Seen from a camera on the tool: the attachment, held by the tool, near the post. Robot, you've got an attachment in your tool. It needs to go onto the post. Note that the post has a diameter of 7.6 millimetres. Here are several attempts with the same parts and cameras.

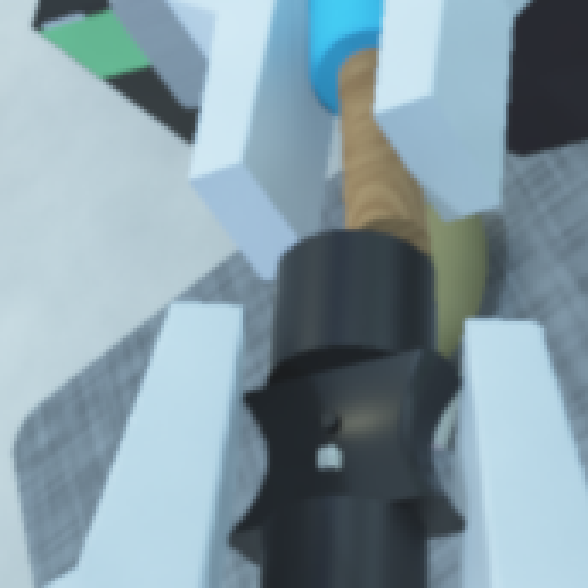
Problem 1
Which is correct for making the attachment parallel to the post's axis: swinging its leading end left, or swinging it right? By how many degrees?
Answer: Left, 5°
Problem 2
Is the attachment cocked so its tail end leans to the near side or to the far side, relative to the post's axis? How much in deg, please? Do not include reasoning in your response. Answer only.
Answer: Far side, 14°
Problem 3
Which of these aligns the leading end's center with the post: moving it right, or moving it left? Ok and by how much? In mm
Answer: Right, 3 mm
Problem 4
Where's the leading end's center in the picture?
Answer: [356, 272]

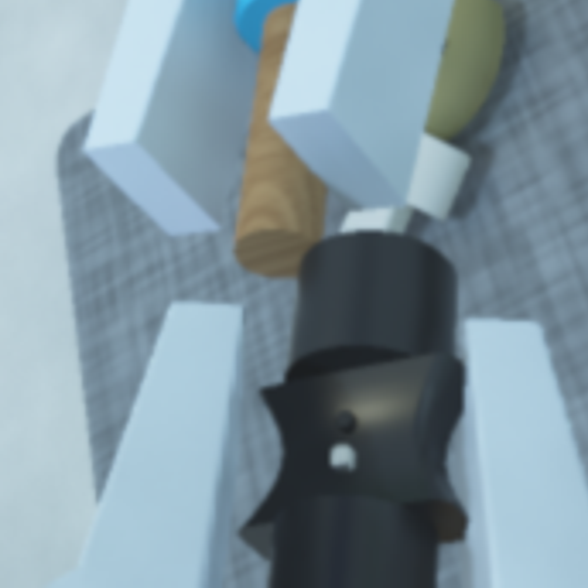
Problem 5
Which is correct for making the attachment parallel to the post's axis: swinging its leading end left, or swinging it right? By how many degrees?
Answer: Left, 2°
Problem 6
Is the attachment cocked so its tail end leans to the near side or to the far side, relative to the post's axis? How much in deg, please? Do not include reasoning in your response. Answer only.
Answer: 0°
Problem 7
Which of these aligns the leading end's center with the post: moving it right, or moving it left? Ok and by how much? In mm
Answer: Left, 9 mm
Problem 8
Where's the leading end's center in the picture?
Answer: [378, 273]

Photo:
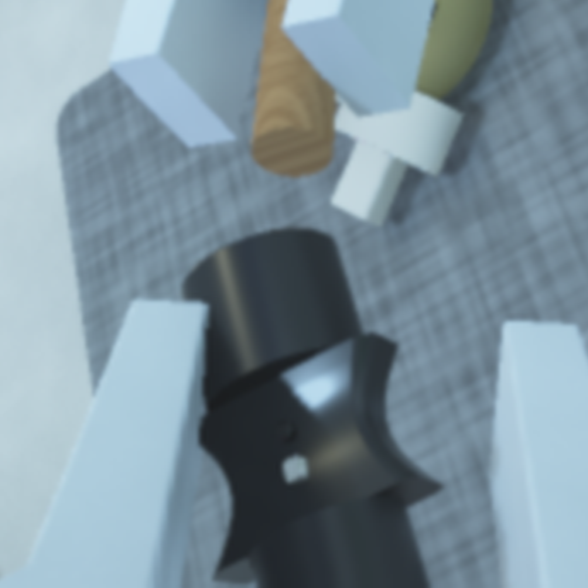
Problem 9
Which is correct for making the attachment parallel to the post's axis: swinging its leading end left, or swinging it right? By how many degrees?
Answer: Right, 20°
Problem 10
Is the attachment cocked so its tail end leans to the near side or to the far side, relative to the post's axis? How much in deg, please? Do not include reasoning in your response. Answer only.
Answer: Far side, 6°
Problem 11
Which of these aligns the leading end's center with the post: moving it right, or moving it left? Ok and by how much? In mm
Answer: Right, 2 mm
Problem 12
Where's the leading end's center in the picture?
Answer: [259, 268]
